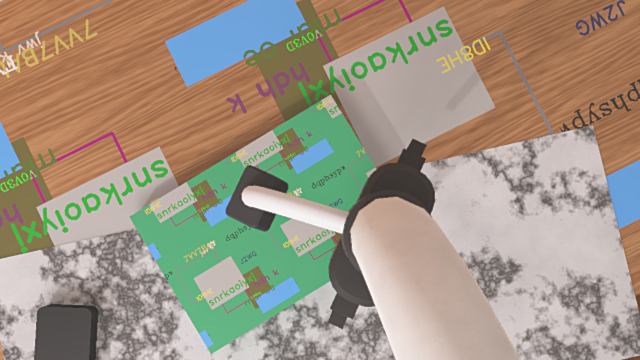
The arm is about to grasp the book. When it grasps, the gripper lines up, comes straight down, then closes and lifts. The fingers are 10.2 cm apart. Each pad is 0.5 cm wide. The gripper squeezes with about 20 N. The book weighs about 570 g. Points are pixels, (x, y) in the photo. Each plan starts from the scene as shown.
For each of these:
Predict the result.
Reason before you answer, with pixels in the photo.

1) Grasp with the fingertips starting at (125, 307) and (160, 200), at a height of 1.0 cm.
Way in: a finger hits the book at (161, 200).
Answer: A finger hits the book on the way in.

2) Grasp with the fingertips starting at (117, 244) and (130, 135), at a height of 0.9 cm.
Way in: clear.
Between the pads: nothing. They close 1.0 cm to the side of it.
Answer: The fingers miss it, and close on air.
